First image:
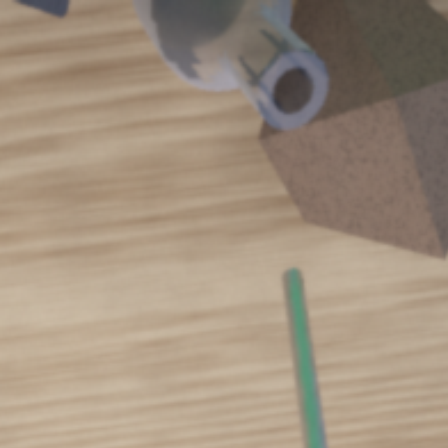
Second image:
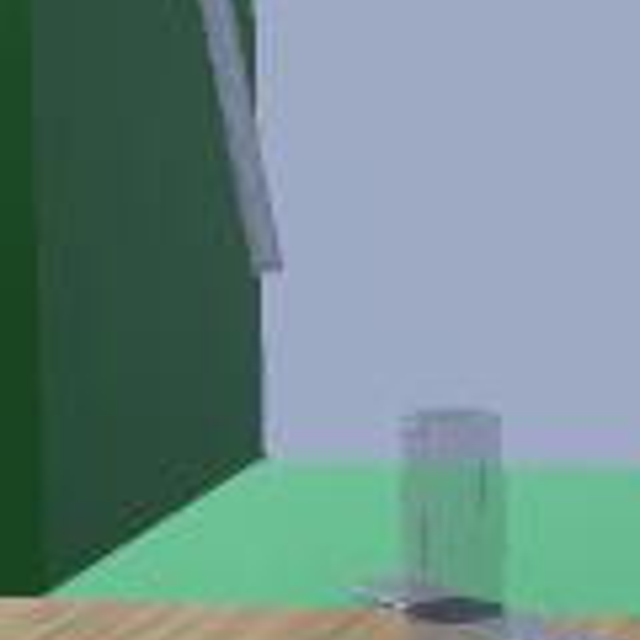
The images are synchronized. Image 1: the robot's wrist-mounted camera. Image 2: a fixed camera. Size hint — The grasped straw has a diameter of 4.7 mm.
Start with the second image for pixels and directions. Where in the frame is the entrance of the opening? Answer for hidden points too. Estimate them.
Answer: [451, 416]
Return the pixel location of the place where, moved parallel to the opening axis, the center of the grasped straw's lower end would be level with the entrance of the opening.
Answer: [272, 408]
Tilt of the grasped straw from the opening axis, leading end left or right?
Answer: right
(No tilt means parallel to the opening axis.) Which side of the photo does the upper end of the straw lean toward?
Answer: The left.
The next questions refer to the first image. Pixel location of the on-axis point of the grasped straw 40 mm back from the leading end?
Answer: [311, 416]
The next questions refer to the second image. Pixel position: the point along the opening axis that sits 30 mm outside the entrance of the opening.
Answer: [447, 226]
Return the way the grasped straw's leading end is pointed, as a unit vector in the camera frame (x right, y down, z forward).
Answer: [0.21, 0.97, -0.13]
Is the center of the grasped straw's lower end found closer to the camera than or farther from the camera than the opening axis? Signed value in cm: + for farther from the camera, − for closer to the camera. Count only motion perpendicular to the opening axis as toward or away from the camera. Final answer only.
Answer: 1.3
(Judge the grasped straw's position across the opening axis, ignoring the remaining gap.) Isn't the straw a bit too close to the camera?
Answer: No
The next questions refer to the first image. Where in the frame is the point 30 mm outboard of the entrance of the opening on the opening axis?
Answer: [339, 142]
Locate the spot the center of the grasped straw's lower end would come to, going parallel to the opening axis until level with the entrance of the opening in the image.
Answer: [265, 232]
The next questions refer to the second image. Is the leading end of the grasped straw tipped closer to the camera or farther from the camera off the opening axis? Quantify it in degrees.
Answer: closer, 13.2°
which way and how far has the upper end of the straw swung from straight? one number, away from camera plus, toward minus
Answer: +13.2°
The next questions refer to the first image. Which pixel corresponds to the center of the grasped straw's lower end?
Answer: [291, 276]
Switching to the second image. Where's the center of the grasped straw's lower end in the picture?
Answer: [268, 270]
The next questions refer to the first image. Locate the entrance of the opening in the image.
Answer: [293, 91]
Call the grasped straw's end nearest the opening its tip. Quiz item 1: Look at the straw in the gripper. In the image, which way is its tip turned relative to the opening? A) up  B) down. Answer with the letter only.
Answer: A
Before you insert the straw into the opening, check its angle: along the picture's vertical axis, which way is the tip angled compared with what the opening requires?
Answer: Up
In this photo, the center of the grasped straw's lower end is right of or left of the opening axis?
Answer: left
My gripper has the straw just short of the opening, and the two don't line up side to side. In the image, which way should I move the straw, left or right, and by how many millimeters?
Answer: Right, 2 mm
